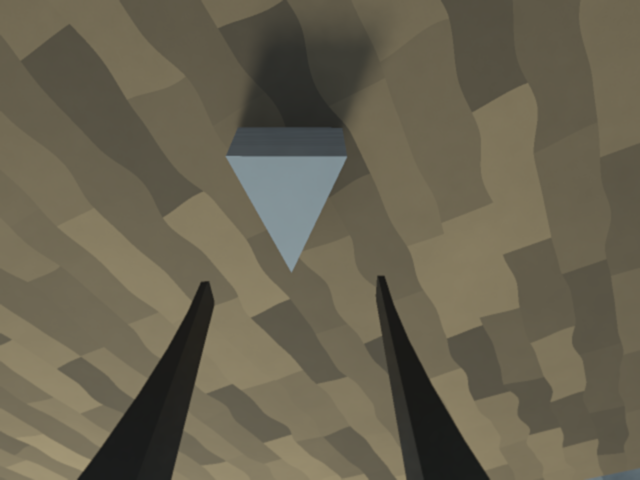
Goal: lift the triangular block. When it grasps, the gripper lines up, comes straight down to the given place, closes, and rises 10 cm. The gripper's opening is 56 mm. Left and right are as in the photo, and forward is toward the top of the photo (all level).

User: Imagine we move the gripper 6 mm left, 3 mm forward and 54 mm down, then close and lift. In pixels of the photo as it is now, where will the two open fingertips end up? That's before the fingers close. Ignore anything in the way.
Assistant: (222, 201) and (348, 196)

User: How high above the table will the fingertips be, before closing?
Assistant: 27 mm

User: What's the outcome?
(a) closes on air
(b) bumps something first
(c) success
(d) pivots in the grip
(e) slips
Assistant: c

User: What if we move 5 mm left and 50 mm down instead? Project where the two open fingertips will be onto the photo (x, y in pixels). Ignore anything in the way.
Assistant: (224, 212) and (350, 208)

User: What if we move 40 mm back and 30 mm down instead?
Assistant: (239, 308) and (360, 304)

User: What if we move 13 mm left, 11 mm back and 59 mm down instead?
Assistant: (213, 222) and (330, 218)

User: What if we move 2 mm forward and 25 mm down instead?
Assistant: (224, 242) and (368, 237)

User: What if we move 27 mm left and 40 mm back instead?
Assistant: (159, 365) and (299, 360)

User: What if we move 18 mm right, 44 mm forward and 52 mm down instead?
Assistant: (267, 112) and (414, 107)

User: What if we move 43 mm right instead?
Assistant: (337, 289) and (501, 284)

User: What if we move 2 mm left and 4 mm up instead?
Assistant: (204, 299) and (373, 293)
